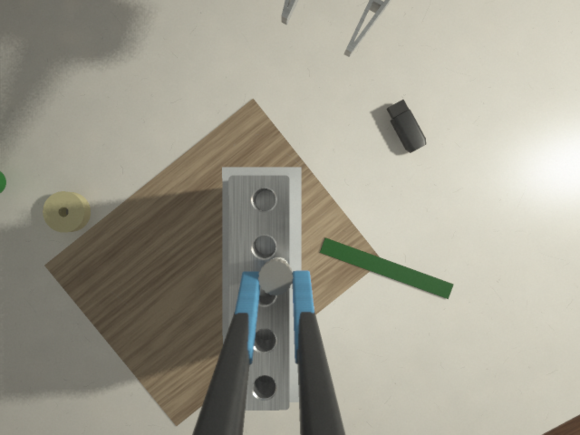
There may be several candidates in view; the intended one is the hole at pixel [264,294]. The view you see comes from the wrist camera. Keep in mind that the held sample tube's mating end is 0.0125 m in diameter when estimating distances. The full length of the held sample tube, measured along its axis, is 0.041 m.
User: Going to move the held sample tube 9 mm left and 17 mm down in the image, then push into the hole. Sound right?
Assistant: No. Swing the held sample tube's tail end 4 degrees down in the image, pivoting on its tip. Then make that move, and push it straight in.

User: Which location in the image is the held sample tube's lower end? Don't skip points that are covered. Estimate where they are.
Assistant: (278, 267)

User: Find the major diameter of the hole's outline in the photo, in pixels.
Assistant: 23

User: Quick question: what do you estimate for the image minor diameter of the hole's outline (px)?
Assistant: 23

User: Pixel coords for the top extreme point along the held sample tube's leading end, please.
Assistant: (278, 258)

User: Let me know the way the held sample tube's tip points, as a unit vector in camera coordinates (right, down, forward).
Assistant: [-0.01, 0.06, 1.00]

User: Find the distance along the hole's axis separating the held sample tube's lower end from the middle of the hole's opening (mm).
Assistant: 6

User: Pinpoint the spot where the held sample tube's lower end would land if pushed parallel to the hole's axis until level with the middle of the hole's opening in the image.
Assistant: (278, 266)
